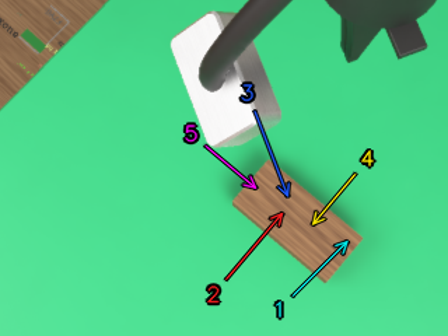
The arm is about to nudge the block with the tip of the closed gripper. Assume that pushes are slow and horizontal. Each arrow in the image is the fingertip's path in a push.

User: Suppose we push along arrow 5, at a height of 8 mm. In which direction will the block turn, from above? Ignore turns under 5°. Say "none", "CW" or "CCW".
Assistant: none
